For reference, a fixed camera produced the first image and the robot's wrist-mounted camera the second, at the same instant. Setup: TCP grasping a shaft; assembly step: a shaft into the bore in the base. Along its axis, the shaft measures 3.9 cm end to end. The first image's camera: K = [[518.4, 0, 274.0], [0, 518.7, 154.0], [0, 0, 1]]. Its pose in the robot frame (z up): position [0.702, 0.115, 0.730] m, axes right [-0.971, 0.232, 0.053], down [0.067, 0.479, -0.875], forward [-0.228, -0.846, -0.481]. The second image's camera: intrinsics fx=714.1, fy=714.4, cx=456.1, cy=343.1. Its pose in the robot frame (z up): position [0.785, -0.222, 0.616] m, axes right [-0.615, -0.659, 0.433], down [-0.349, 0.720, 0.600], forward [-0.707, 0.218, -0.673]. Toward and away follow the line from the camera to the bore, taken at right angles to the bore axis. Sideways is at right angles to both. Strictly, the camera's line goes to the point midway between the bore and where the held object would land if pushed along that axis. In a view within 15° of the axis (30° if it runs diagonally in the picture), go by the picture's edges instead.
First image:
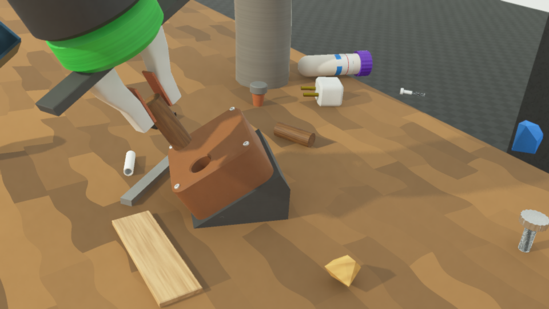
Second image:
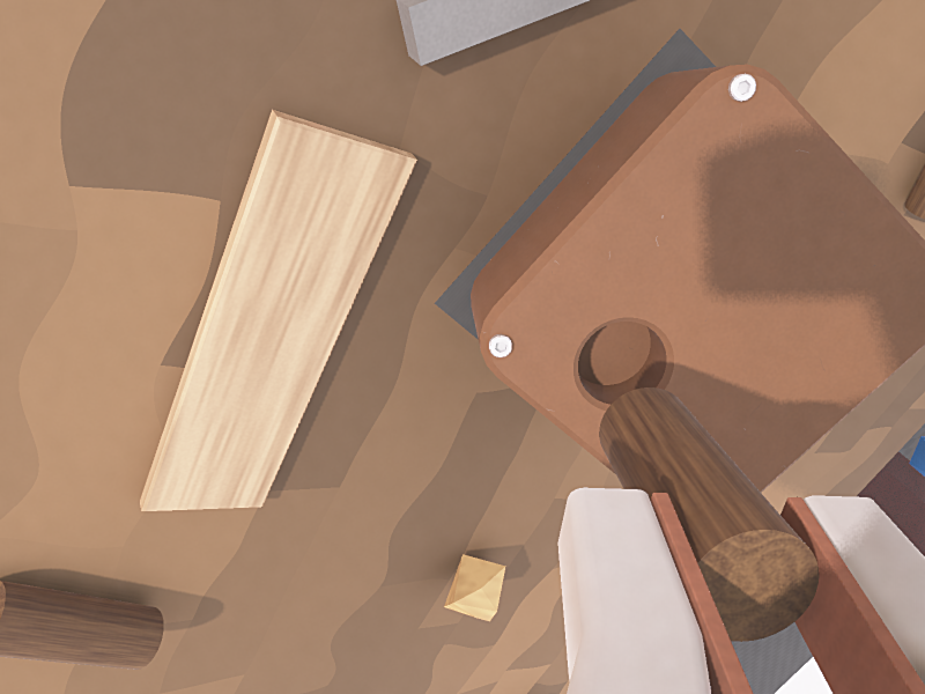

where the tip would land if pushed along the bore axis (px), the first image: (200, 165)
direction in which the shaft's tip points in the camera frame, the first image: [0.46, 0.72, 0.53]
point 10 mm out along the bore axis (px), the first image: (192, 153)
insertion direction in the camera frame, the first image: [0.47, 0.70, 0.53]
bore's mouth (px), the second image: (623, 366)
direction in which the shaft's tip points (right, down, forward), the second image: [-0.06, -0.33, 0.94]
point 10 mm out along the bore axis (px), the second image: (638, 386)

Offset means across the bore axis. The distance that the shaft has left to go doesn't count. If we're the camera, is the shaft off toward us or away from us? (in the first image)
toward us
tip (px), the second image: (644, 429)
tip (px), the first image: (182, 143)

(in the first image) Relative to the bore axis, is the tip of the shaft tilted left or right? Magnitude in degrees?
left, 1 degree

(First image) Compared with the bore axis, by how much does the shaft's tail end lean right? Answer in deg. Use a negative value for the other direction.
+1
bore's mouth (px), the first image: (200, 163)
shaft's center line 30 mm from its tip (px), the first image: (157, 110)
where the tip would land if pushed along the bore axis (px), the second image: (610, 377)
